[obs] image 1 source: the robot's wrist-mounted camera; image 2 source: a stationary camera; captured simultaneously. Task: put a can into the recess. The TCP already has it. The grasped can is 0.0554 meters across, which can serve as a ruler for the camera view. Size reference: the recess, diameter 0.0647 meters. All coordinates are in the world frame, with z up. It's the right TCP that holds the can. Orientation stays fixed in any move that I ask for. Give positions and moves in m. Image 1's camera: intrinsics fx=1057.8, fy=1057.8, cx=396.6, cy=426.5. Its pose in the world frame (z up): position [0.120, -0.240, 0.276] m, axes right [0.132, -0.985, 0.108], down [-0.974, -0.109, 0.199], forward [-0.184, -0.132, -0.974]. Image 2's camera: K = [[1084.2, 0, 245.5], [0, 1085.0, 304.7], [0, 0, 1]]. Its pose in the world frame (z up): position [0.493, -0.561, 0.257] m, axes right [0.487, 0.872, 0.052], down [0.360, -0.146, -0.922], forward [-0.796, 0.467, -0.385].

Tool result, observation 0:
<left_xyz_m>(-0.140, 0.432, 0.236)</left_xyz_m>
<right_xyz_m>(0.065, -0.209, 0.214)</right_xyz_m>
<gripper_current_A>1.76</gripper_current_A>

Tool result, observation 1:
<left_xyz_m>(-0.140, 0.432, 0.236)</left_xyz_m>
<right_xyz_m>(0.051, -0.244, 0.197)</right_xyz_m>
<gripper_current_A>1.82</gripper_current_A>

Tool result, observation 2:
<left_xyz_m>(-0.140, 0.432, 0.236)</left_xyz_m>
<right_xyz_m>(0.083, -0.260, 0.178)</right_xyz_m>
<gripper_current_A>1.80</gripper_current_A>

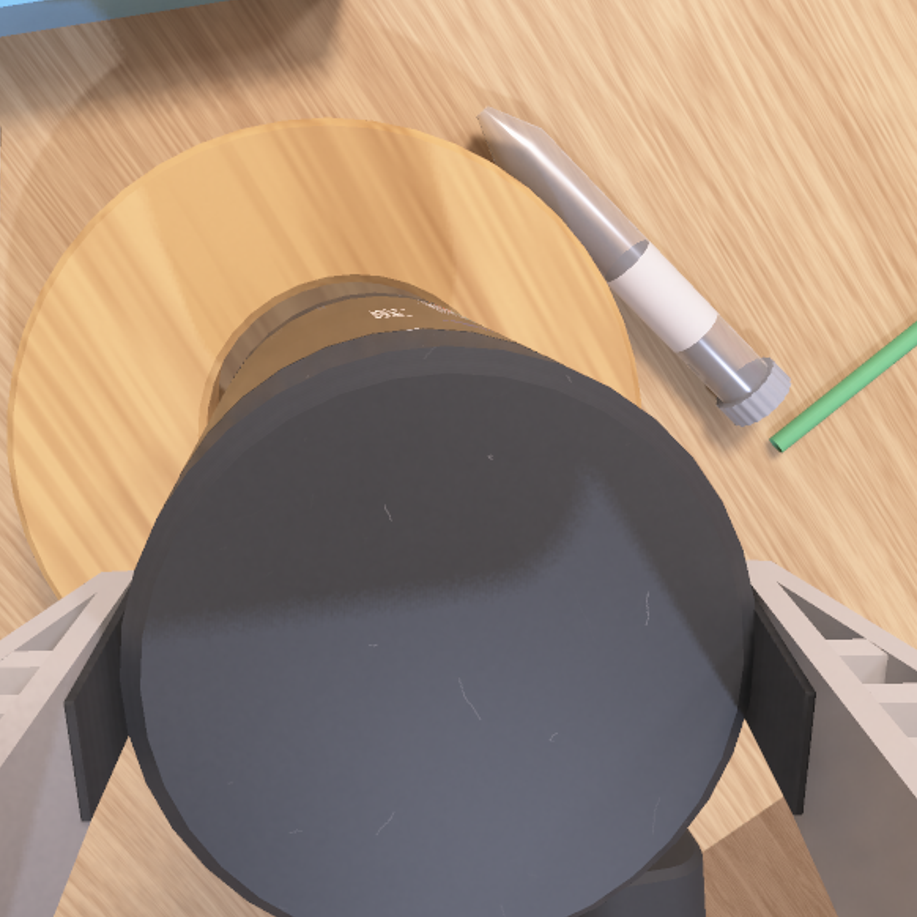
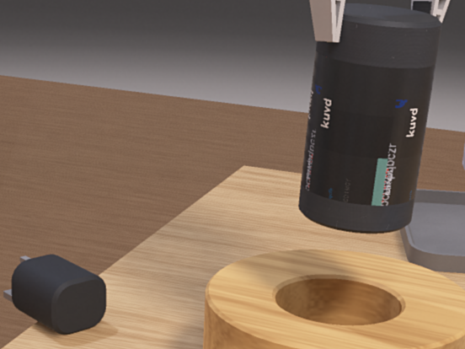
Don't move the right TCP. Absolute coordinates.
(0.083, -0.260, 0.178)
